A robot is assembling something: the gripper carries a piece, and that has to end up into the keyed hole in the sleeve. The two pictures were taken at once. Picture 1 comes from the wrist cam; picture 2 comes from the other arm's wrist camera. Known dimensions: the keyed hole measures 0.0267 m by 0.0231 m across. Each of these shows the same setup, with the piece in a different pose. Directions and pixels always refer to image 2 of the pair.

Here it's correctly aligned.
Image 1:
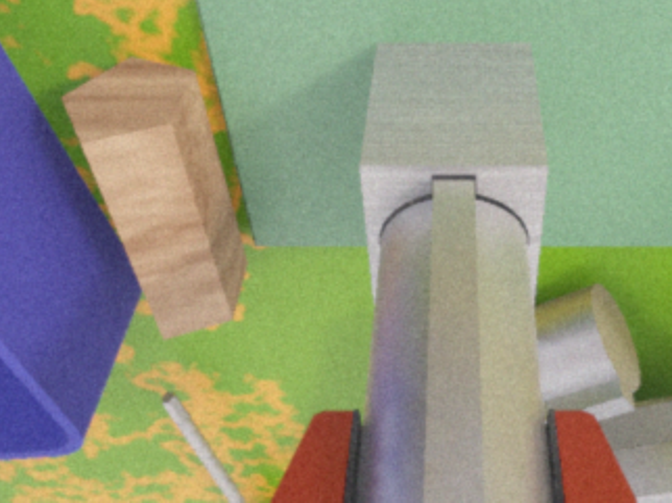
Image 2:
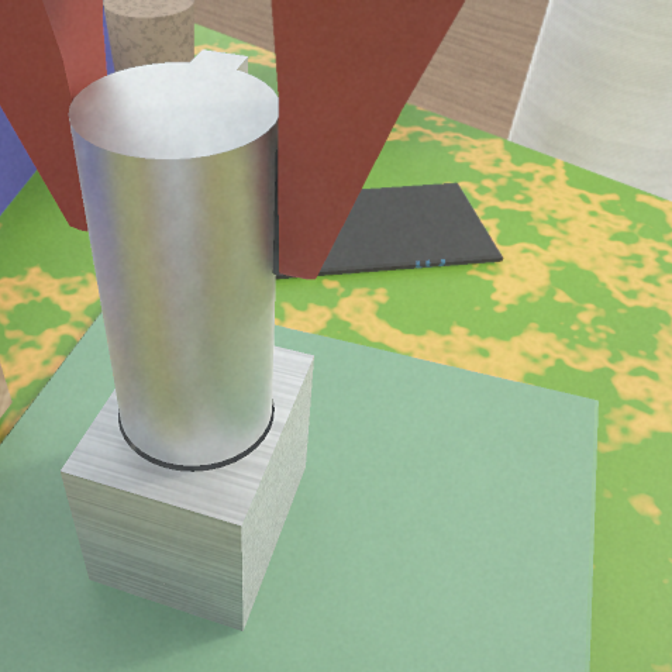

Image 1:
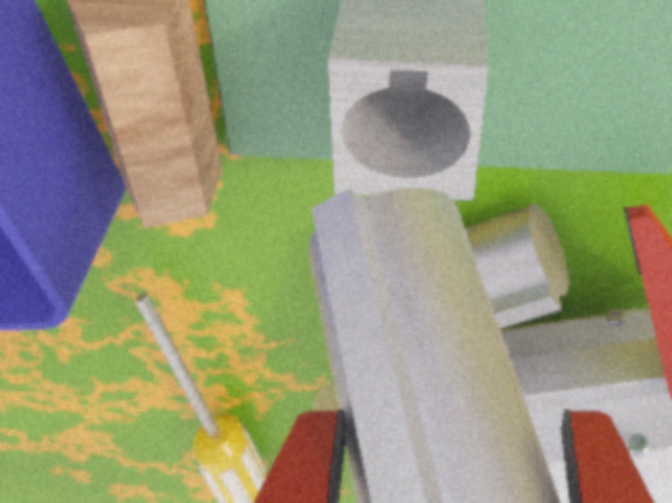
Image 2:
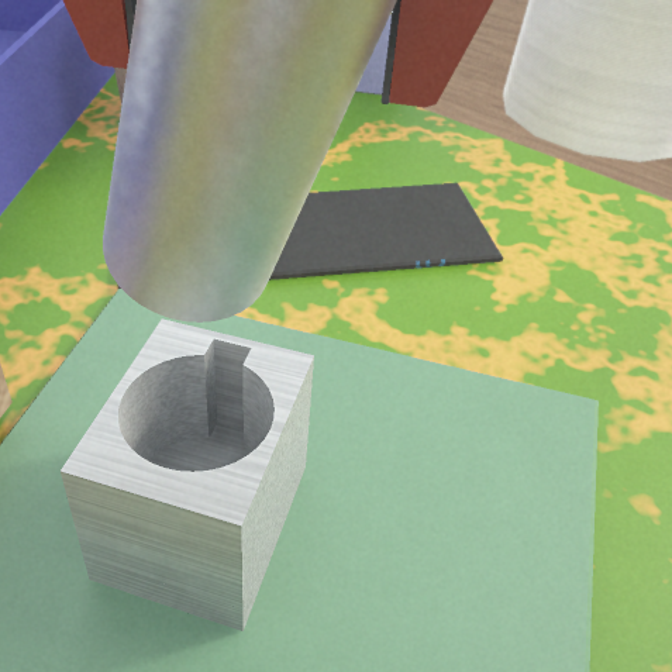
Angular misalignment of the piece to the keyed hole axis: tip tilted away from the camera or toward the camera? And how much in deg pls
away, 17°

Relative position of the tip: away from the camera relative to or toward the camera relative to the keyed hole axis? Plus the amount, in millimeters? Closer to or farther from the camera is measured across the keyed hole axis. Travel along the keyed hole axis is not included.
away, 5.5 mm

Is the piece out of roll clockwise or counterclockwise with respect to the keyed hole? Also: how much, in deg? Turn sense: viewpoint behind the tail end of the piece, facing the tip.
counterclockwise, 31°

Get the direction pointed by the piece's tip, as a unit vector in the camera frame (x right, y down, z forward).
[-0.25, 0.52, 0.82]

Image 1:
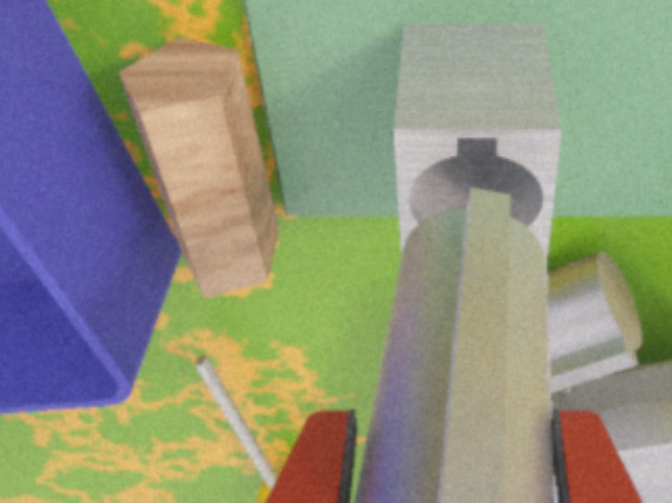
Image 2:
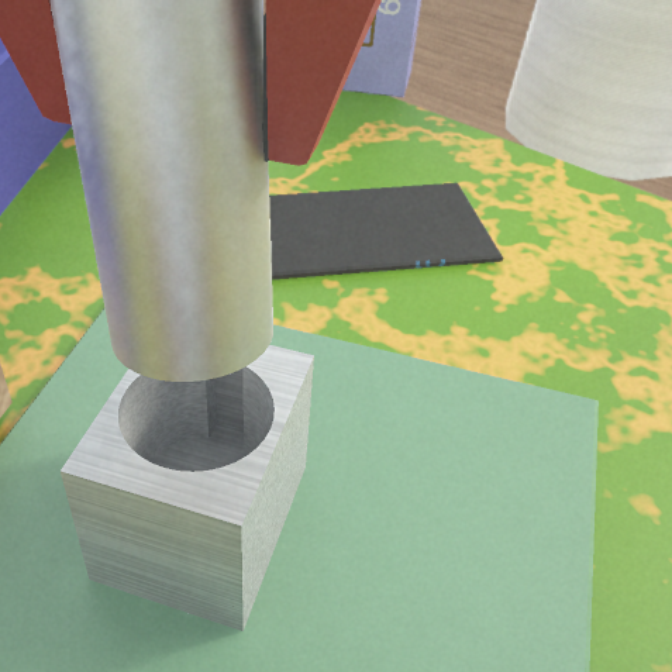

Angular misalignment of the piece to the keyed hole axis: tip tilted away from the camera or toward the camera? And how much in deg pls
toward, 8°

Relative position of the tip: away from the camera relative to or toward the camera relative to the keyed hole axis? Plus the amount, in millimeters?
away, 2.0 mm

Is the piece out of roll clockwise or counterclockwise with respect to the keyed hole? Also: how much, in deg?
clockwise, 9°

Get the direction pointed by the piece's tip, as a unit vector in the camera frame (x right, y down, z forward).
[0.04, 0.82, 0.57]

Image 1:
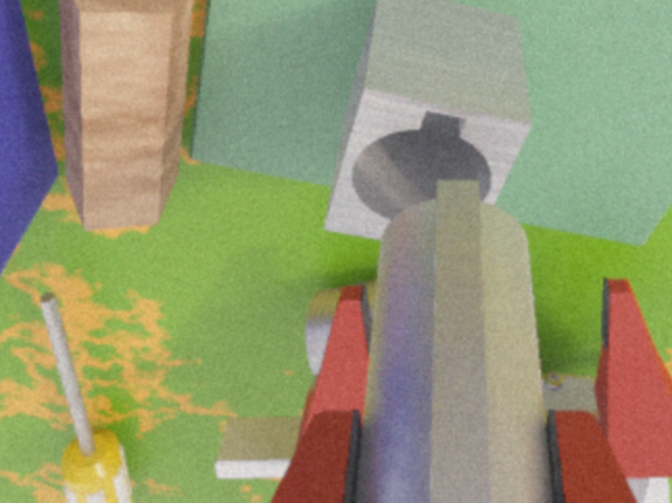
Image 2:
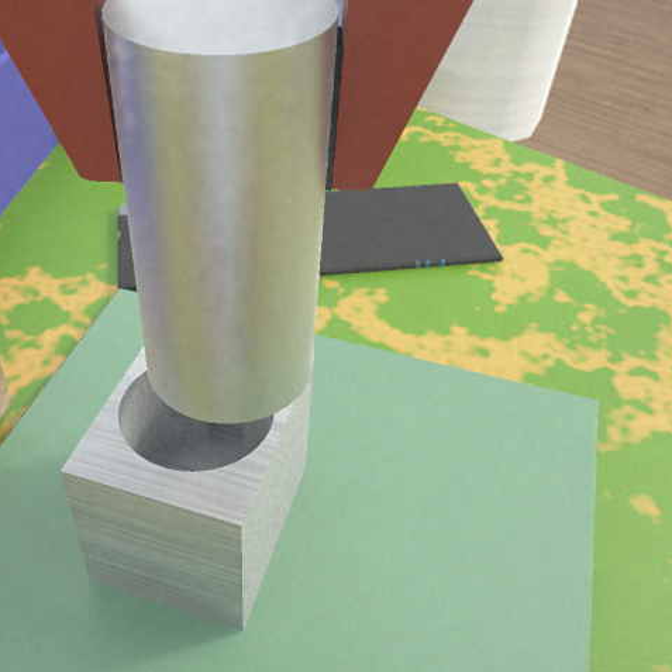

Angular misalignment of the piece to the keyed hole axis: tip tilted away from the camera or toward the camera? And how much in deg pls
0°

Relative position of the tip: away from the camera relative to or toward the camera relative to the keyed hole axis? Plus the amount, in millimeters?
toward, 2.4 mm

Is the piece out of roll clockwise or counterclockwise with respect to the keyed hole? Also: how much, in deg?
counterclockwise, 14°

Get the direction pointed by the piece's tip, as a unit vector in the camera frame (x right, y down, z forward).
[-0.01, 0.74, 0.68]

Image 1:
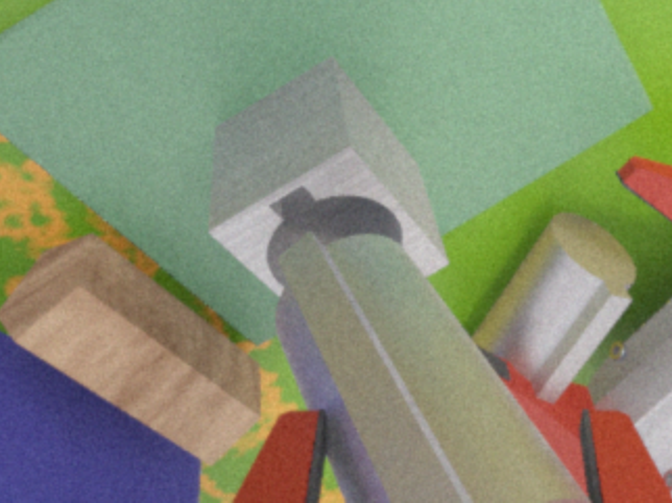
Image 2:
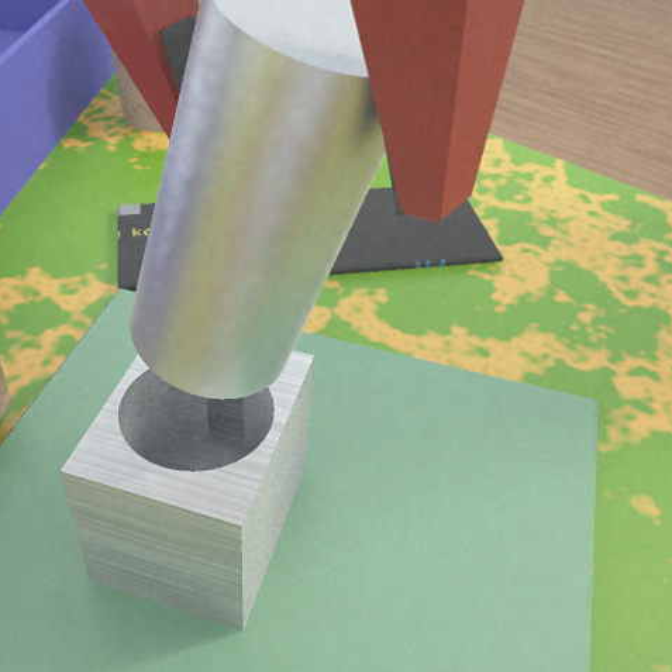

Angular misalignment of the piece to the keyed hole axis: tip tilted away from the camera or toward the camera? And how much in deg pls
away, 7°

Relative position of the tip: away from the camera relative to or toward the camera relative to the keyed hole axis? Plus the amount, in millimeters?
away, 1.3 mm

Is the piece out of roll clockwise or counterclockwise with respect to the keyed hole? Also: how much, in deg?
clockwise, 1°

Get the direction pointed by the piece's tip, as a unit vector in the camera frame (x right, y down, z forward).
[-0.27, 0.64, 0.72]
